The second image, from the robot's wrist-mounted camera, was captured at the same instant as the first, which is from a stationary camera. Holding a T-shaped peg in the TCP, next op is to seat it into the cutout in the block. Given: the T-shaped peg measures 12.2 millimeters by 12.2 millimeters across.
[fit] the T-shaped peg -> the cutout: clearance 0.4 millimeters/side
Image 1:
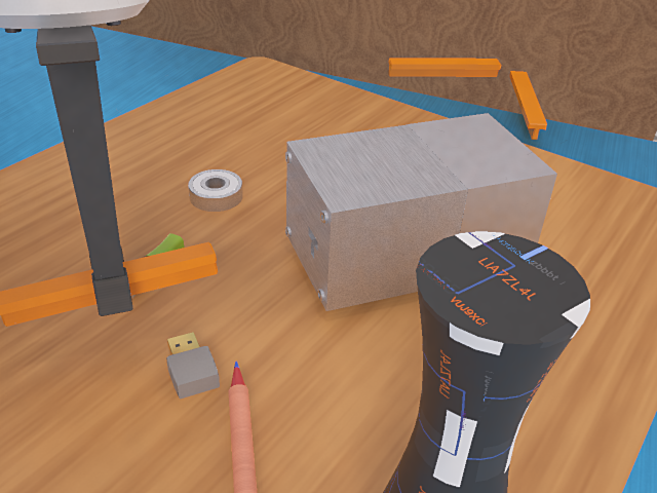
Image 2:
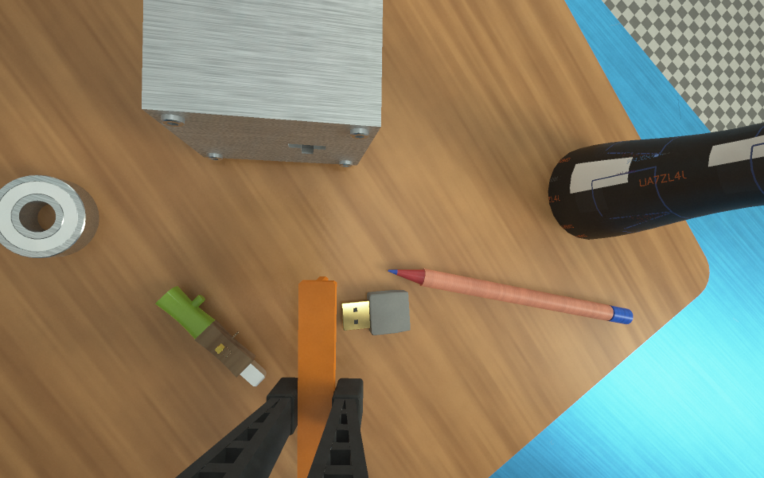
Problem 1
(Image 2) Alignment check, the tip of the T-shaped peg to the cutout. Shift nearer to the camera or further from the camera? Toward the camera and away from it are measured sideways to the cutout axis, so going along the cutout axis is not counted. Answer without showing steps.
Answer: further
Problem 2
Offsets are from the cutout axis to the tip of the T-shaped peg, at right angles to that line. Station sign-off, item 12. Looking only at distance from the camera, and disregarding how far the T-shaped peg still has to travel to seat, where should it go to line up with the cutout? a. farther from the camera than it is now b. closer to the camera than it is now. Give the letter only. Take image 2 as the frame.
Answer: a
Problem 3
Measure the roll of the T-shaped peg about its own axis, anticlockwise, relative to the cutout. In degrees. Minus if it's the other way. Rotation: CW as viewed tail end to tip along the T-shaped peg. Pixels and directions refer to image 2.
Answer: 11.7
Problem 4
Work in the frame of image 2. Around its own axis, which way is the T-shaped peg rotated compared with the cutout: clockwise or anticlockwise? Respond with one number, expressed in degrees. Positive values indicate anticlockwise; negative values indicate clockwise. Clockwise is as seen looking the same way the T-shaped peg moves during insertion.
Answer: 11.7
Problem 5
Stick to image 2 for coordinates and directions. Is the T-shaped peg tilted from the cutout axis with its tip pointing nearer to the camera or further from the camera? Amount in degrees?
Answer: 3.9° nearer
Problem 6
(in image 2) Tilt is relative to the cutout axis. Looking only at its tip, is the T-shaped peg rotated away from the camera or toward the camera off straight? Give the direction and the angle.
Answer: Toward the camera, 3.9°
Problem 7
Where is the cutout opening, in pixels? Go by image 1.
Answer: [312, 245]
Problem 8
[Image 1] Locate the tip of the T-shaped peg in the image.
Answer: [215, 259]
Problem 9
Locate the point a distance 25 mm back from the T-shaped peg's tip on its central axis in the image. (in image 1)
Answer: [157, 273]
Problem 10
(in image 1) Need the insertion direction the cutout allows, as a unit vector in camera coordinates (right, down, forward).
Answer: [0.94, -0.18, 0.29]
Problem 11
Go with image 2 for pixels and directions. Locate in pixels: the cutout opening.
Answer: [307, 149]
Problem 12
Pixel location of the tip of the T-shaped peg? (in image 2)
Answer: [320, 278]
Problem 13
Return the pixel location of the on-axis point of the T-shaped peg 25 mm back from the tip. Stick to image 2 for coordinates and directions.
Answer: [319, 349]
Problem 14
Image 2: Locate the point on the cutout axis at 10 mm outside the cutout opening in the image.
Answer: [306, 177]
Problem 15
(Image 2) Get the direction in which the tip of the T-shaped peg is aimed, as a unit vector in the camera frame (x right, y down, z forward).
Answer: [0.02, -1.00, -0.06]
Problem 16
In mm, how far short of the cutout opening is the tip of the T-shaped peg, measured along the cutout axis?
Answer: 46.3 mm
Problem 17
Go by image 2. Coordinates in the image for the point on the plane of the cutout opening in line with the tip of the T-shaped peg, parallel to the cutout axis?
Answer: [322, 146]
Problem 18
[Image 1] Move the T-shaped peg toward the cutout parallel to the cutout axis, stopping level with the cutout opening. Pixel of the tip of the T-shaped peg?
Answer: [316, 240]
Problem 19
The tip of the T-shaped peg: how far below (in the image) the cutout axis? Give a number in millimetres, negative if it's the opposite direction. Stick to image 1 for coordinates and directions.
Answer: -1.6
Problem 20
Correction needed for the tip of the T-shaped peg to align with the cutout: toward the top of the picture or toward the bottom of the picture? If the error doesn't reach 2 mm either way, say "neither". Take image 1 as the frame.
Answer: neither
